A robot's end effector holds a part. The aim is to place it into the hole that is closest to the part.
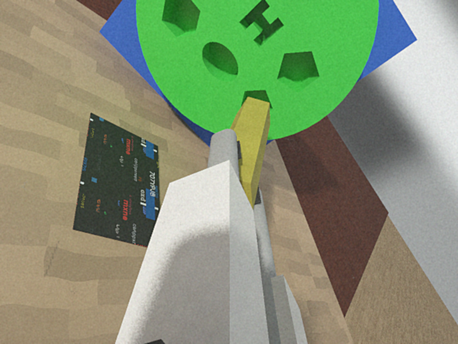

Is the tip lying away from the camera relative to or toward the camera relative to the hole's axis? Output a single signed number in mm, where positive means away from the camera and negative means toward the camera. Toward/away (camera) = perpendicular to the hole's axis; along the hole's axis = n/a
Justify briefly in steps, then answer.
Tip at (254, 113), hole at (255, 104)
Gap along the axis ≈ 32.4 mm
Pushed straight in, it lands at (259, 98)
Its miss has a component of 6.7 px toward the camera
Scale that way ≈ 1.25 px/mm
Offset = 6.7 / 1.25 = 5.4 mm
Answer: -5.4

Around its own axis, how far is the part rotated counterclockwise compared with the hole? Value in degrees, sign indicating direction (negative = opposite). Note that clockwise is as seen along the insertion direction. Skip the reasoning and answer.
-19

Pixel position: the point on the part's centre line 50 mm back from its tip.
(244, 147)

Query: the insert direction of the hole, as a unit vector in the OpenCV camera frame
[0.19, -0.52, 0.83]

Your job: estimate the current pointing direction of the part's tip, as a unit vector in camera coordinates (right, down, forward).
[0.19, -0.52, 0.83]

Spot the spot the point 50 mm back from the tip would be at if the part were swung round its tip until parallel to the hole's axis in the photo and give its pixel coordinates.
(244, 147)
